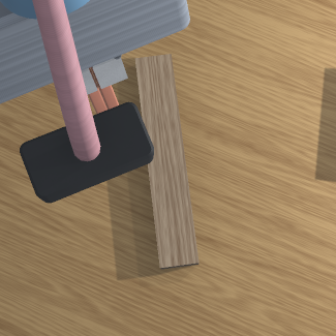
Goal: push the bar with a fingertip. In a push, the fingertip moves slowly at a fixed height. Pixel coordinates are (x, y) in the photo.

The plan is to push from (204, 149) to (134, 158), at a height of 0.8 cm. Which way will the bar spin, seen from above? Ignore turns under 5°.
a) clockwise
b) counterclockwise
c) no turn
b
